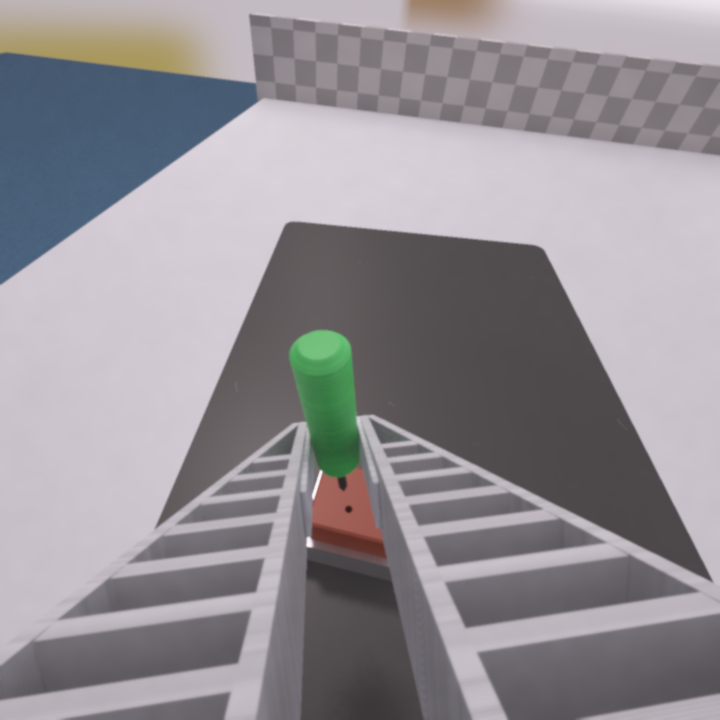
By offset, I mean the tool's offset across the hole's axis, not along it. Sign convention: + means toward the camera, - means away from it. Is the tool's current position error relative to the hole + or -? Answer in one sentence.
The error is +.
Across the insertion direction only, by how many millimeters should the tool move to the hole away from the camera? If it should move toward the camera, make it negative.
+9.9 mm
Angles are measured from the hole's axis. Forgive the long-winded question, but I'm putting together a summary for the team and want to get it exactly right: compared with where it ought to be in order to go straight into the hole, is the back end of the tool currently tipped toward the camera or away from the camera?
Toward
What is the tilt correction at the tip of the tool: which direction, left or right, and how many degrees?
Left, 6.2°
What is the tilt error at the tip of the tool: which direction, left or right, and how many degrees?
Right, 6.2°
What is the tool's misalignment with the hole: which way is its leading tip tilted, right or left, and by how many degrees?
Right, 6.2 degrees
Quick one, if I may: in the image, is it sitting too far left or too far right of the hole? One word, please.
left
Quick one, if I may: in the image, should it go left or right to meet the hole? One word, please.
right
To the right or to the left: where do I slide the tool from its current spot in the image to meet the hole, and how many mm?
To the right, 2.3 mm
